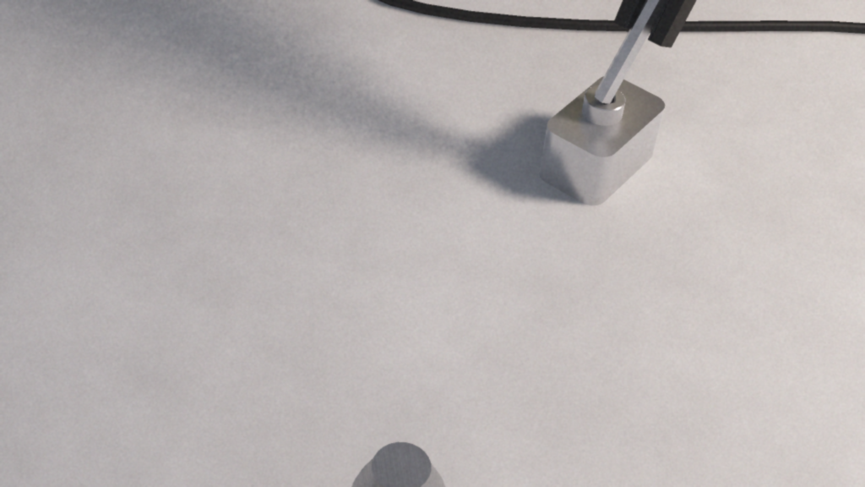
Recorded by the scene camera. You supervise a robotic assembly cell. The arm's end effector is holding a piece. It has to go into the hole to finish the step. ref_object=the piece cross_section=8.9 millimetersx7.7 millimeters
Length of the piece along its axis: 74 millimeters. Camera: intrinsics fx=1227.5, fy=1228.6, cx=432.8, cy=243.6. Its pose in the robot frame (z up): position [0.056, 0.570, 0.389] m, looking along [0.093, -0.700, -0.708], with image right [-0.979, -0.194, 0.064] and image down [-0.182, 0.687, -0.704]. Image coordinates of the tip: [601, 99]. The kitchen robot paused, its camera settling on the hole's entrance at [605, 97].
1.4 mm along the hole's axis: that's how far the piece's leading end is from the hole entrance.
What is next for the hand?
Tilt the piece's upper end 16° left and 11° closer to the camera, pivoting on its tip. Twist it 3° counterclockwise, as seen from its upper end. Move the piece 1 mm right and 4 mm farther from the camera. Then slide it straight in.
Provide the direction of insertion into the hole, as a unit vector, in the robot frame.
[0.00, 0.00, -1.00]
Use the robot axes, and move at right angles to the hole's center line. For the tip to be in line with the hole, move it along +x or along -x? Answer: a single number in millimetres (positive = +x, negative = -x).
-1
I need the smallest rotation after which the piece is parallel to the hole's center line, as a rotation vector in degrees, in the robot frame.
[-10, 16, 0]
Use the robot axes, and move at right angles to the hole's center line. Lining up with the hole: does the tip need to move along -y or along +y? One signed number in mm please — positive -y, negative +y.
4
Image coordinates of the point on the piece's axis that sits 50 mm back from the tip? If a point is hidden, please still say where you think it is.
[653, 7]
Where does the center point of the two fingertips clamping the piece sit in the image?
[642, 35]
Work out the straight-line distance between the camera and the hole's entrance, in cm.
57.9 cm
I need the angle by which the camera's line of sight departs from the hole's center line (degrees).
53°
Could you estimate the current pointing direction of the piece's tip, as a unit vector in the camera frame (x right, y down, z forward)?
[-0.37, 0.74, 0.57]
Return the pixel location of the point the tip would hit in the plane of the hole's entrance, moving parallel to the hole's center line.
[601, 101]
